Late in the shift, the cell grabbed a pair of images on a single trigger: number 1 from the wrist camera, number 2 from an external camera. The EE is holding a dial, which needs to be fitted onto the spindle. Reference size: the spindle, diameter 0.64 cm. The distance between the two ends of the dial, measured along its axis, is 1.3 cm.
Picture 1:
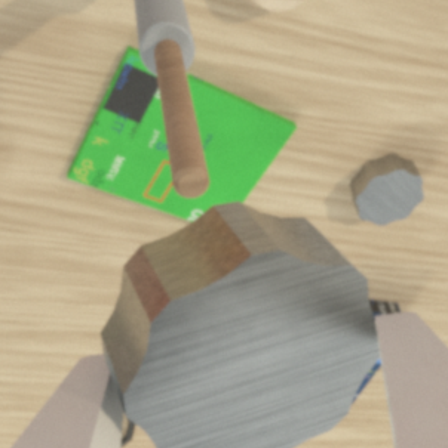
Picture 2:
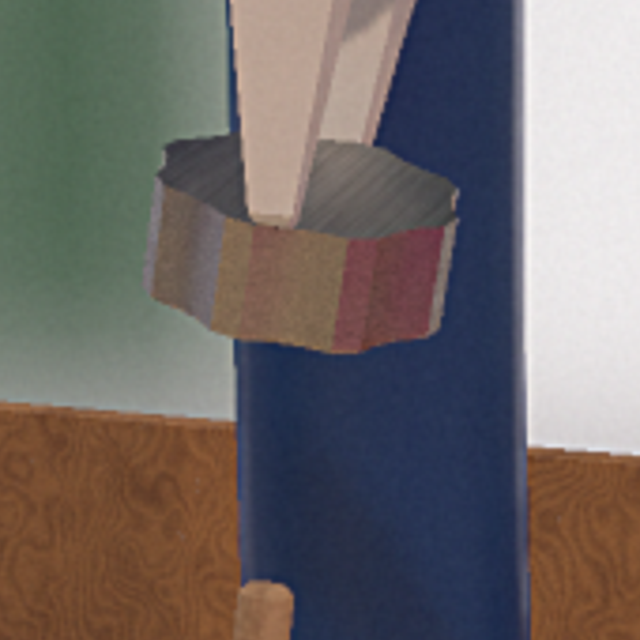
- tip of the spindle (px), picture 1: (191, 185)
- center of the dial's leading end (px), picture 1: (225, 316)
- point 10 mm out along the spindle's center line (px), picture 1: (197, 217)
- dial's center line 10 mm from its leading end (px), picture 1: (251, 358)
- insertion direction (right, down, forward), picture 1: [-0.14, -0.69, 0.71]
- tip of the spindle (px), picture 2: (267, 586)
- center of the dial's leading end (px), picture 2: (292, 293)
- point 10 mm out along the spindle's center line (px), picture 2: (277, 499)
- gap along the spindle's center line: 33.6 mm
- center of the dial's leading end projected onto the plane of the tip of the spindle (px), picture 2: (257, 586)
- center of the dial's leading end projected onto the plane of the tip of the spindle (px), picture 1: (199, 187)
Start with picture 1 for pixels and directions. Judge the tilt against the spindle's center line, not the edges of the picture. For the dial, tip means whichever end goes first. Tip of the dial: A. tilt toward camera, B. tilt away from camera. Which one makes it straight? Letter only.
A
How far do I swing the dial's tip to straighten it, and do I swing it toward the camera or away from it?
4.7°, toward the camera
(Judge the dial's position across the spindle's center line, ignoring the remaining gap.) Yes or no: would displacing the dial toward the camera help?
Yes
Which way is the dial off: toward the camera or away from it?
Away from the camera, 0.8 mm.
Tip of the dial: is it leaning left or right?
Left.
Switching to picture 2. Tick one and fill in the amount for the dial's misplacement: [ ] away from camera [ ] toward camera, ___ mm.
Toward camera, 1.1 mm
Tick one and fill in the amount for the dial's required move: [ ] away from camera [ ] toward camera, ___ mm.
Away from camera, 1.1 mm
